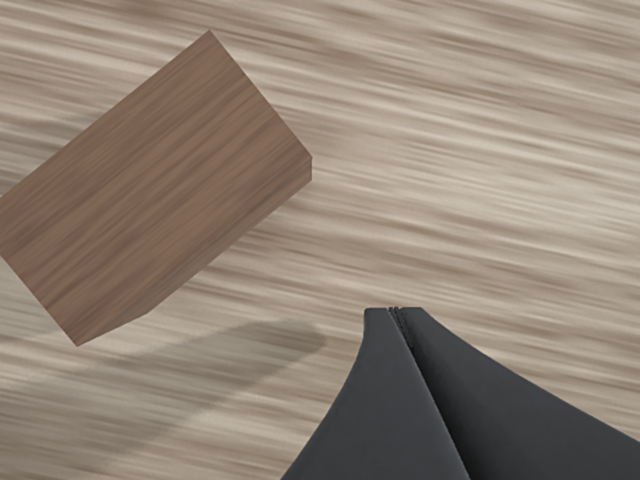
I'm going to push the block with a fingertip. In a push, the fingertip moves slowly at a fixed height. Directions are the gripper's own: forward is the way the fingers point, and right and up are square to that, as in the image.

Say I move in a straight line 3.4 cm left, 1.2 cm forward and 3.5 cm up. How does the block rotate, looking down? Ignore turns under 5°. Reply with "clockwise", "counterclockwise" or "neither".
counterclockwise

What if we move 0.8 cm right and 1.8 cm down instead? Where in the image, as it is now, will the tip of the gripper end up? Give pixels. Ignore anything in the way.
(421, 383)

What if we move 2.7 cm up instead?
(398, 213)
